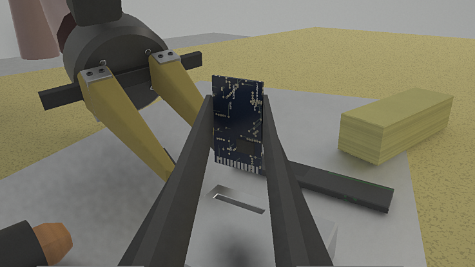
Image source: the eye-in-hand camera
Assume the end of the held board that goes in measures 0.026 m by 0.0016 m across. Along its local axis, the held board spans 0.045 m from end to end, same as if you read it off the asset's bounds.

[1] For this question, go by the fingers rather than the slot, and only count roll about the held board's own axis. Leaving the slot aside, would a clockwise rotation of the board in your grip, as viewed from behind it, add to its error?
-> Yes
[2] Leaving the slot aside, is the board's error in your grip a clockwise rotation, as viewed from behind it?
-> Yes
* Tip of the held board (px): (237, 167)
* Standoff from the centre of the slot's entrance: 21.2 mm
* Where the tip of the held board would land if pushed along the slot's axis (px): (237, 204)
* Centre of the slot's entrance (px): (238, 203)
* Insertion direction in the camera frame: [0.00, 0.94, 0.33]
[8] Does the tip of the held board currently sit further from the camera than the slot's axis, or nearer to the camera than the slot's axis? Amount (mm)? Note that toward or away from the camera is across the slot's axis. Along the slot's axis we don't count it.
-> Nearer, 0.8 mm
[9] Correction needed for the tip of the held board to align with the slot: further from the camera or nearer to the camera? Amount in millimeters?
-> Further, 0.8 mm
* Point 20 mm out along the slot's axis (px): (238, 169)
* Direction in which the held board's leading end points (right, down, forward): [0.00, 0.94, 0.33]
